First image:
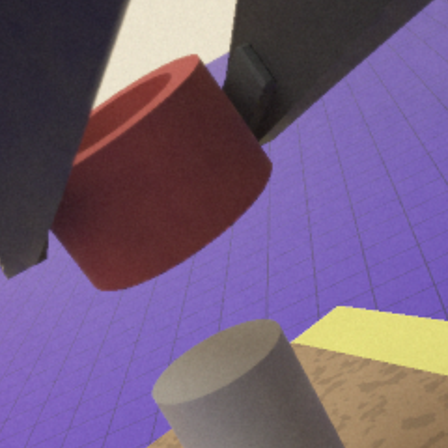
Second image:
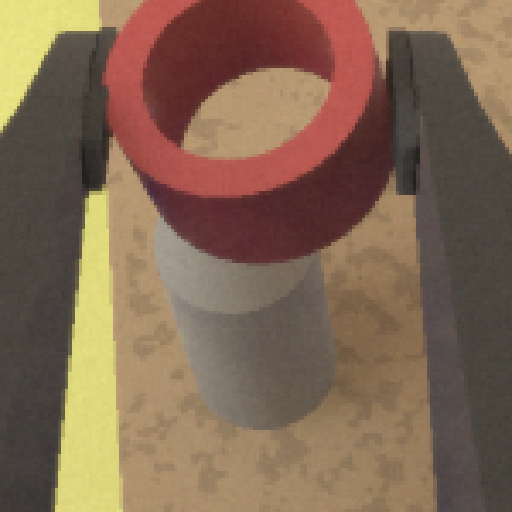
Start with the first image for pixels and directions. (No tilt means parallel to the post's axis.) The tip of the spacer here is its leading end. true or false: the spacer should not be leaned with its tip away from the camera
true
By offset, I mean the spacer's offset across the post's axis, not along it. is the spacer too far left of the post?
no
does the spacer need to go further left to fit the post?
yes
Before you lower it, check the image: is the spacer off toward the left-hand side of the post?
No
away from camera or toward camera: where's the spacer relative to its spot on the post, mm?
away from camera, 2.8 mm
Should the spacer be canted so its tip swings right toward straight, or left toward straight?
Left
